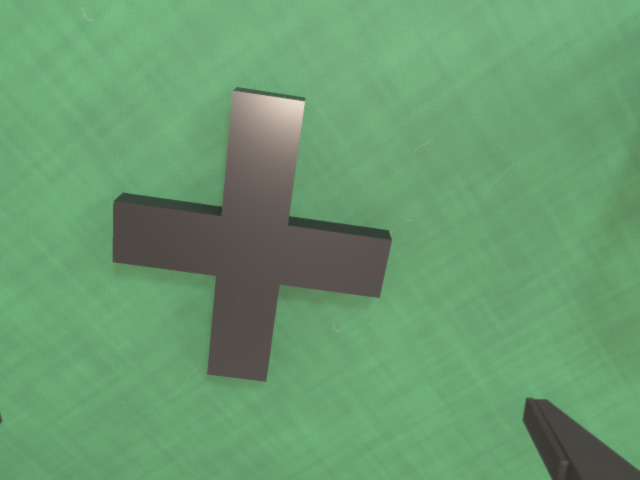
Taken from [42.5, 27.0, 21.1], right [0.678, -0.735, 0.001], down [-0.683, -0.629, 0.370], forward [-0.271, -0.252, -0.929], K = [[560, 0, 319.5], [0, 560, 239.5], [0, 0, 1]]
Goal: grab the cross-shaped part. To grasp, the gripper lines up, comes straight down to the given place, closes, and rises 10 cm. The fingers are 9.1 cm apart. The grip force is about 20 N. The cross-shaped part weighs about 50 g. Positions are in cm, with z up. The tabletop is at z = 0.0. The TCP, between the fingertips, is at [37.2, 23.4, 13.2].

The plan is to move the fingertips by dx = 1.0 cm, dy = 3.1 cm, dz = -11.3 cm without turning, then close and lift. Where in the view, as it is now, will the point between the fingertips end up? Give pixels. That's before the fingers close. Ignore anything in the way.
[243, 125]

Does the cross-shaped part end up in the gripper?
No.
